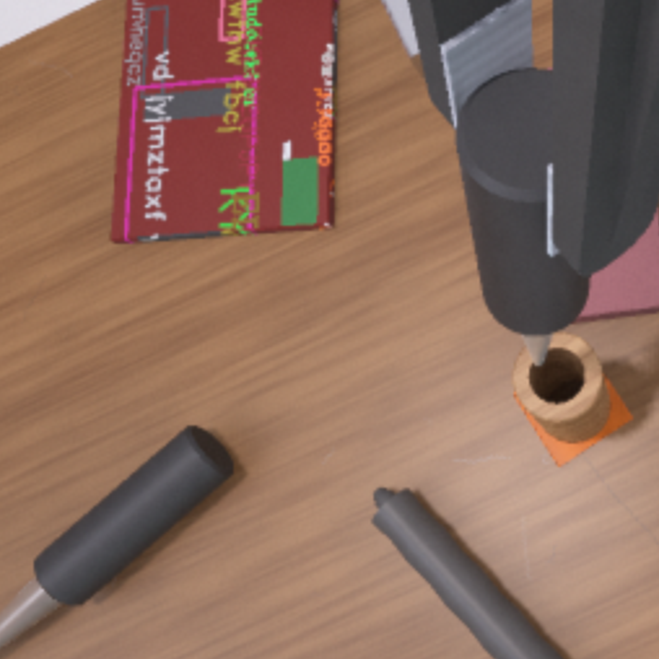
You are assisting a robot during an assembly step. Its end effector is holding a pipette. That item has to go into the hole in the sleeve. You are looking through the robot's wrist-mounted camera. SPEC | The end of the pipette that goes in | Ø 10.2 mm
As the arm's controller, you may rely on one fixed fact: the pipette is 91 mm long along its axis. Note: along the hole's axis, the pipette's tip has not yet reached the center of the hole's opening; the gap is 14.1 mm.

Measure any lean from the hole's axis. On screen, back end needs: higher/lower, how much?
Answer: Lower, 6°
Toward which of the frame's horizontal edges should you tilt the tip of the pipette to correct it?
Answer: Toward the top edge
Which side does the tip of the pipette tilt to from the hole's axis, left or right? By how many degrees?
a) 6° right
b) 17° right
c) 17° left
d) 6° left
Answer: d
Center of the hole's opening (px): (556, 375)
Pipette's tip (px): (538, 360)
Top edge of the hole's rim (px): (557, 347)
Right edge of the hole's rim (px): (585, 375)
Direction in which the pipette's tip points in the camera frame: [-0.02, 0.34, 0.94]
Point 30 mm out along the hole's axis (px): (541, 346)
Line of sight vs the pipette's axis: 16°
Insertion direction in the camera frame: [0.08, 0.25, 0.96]
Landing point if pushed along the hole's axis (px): (545, 373)
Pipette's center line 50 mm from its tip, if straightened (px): (500, 297)
